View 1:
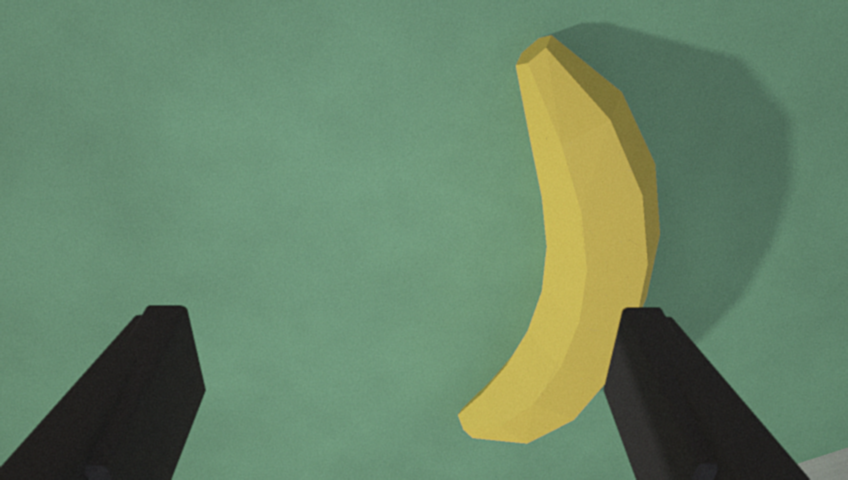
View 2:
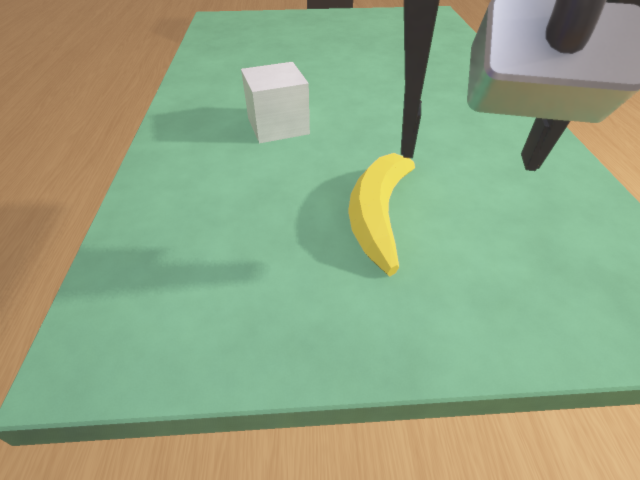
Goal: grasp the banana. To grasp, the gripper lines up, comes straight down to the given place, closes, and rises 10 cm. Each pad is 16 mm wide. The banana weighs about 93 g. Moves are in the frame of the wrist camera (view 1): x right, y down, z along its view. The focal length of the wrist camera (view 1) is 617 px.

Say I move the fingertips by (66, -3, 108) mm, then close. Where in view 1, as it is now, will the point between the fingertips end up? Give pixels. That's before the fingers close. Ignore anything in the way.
(607, 285)

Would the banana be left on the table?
No
